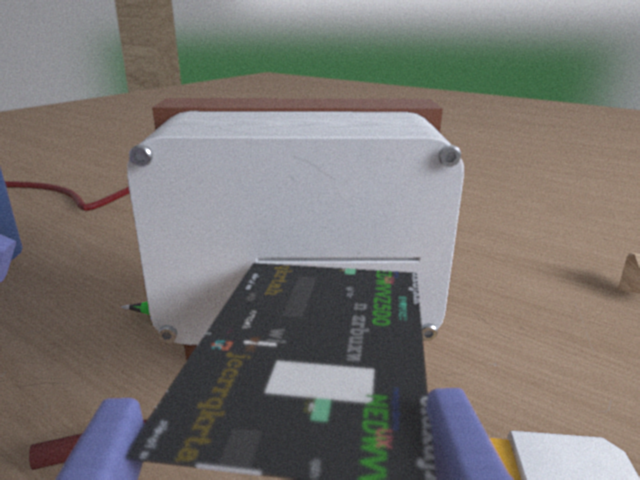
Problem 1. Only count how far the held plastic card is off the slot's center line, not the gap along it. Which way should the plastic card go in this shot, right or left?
It should go right.
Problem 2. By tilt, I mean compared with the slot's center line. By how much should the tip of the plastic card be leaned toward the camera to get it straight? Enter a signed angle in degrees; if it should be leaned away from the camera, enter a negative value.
5°
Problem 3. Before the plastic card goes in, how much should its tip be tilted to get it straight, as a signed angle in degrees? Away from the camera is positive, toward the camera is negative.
-5°
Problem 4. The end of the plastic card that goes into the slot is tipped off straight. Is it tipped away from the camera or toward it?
away
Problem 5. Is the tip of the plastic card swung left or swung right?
It's swung right.
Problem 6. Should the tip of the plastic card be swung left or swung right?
It should be swung left.
